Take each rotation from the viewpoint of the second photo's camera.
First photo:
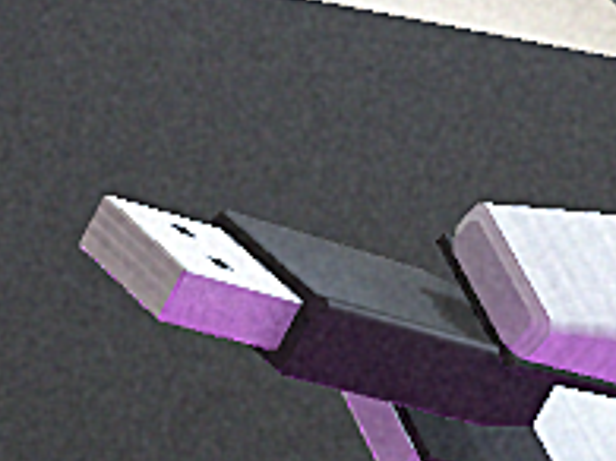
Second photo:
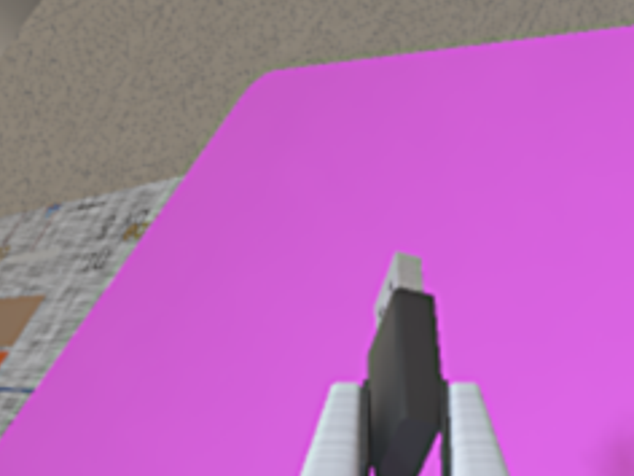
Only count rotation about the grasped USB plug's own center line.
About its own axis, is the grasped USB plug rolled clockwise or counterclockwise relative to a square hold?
clockwise
